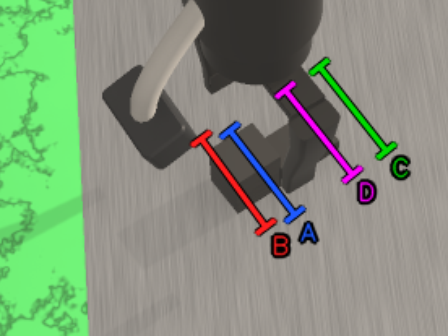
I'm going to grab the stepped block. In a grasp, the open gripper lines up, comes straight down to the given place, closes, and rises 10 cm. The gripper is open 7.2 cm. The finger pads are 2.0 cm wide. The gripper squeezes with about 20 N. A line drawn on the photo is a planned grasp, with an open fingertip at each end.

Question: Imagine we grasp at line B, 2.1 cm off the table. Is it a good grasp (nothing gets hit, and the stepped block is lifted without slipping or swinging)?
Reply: Yes.
